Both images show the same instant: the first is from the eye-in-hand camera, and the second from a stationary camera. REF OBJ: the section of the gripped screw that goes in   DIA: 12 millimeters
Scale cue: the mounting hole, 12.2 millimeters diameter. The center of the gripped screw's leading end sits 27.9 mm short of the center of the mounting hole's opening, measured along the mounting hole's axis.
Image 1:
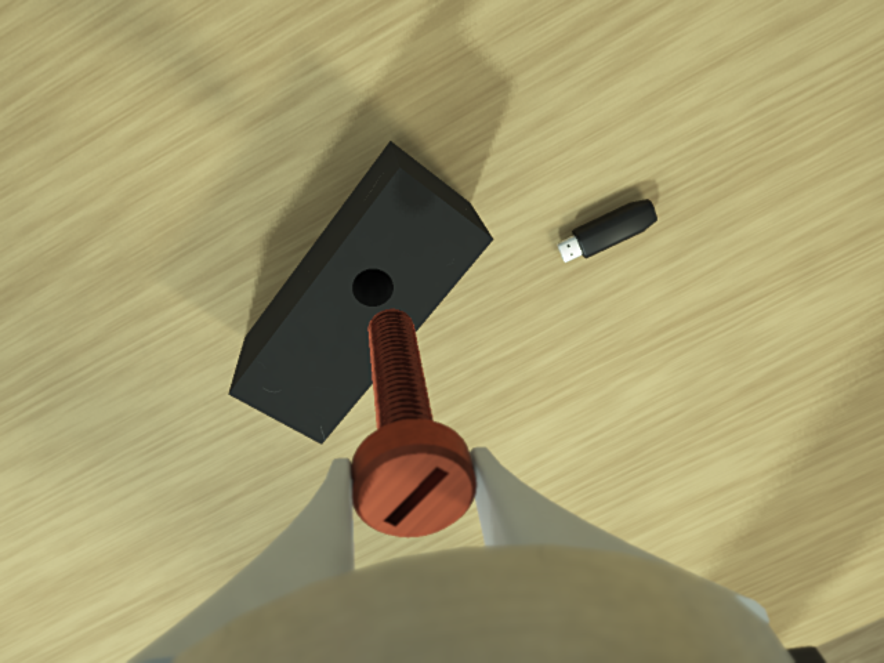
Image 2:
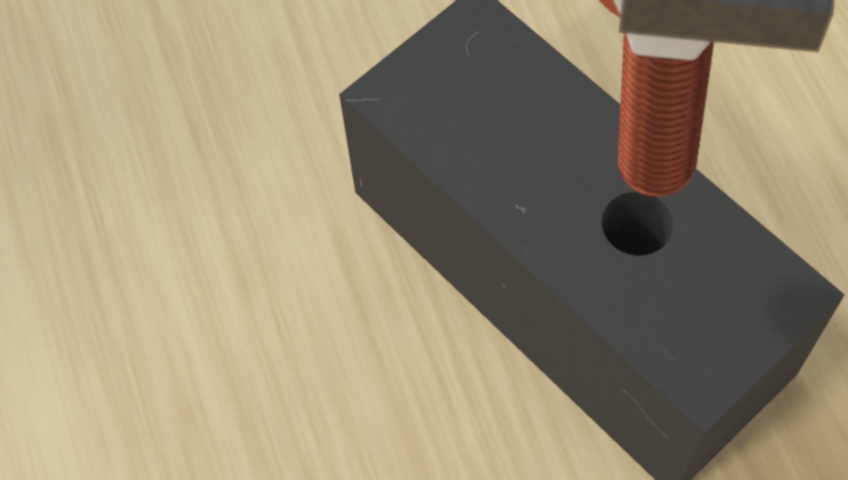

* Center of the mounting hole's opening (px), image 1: [372, 287]
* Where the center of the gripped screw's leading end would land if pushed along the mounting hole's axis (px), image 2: [637, 242]
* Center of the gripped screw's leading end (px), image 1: [391, 327]
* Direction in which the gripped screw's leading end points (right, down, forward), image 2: [0.10, 0.43, 0.90]
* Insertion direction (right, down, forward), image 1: [-0.13, -0.45, 0.89]
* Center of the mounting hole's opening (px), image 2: [637, 223]
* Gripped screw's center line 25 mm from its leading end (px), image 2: [665, 75]
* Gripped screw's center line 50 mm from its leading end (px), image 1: [410, 458]
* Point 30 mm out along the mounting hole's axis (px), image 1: [378, 333]

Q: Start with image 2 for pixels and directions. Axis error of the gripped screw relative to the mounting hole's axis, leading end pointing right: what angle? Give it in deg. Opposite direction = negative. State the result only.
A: 4

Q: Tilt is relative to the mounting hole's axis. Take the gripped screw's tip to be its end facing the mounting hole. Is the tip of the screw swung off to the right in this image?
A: Yes.
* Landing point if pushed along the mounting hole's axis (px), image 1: [384, 286]
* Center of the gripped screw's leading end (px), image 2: [657, 163]

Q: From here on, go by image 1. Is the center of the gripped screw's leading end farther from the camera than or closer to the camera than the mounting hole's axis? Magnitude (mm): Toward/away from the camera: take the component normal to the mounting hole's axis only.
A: Closer, 0.1 mm

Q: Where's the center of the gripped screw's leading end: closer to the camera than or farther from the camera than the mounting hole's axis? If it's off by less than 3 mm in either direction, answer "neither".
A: neither

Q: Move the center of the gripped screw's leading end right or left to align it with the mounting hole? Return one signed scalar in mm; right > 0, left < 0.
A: -3.5
